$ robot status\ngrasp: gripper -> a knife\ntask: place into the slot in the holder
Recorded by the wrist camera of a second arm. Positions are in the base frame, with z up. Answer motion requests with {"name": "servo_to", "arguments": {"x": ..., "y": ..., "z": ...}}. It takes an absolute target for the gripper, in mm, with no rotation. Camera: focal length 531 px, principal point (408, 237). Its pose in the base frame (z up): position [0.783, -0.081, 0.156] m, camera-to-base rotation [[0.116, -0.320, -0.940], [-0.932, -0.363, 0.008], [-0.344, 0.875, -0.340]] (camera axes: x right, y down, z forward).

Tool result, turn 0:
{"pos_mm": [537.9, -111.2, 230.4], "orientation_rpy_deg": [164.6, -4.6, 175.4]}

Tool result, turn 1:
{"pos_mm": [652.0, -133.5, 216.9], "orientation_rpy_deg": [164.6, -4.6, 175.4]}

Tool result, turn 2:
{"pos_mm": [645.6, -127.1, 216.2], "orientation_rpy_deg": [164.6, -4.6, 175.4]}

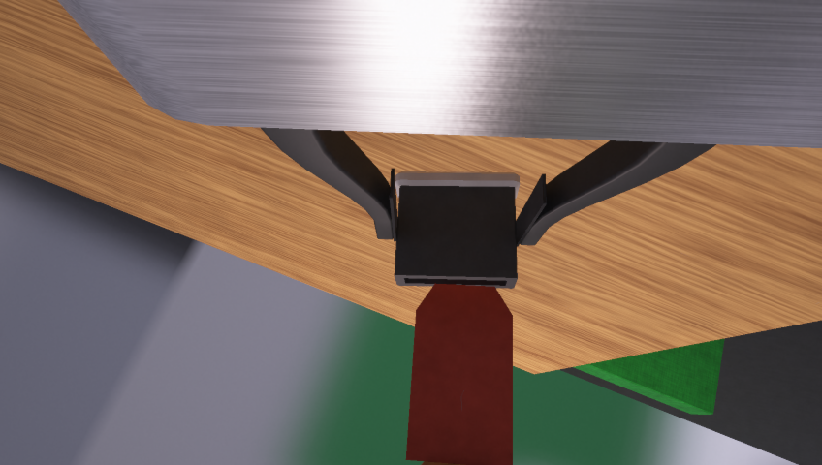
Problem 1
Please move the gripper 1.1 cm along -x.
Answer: {"name": "servo_to", "arguments": {"x": 634.6, "y": -127.1, "z": 216.2}}
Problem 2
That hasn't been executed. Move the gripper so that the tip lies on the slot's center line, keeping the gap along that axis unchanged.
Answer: {"name": "servo_to", "arguments": {"x": 640.0, "y": -125.6, "z": 217.0}}
